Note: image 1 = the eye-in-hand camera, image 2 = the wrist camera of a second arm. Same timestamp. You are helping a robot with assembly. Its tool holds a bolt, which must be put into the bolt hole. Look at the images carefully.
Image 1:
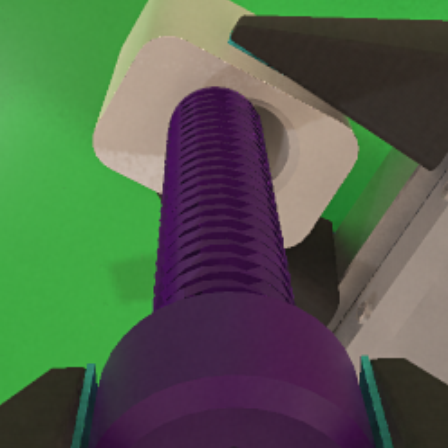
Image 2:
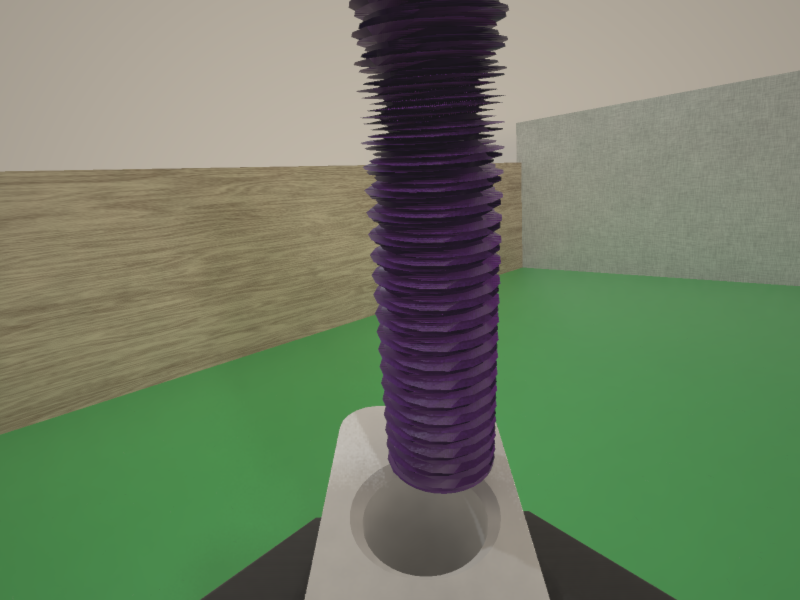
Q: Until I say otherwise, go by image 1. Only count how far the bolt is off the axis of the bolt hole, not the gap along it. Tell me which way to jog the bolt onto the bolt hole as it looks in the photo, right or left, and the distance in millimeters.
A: Right, 5.3 millimeters

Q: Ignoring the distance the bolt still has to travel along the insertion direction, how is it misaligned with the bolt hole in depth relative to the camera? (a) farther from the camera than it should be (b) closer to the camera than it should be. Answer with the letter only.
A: b
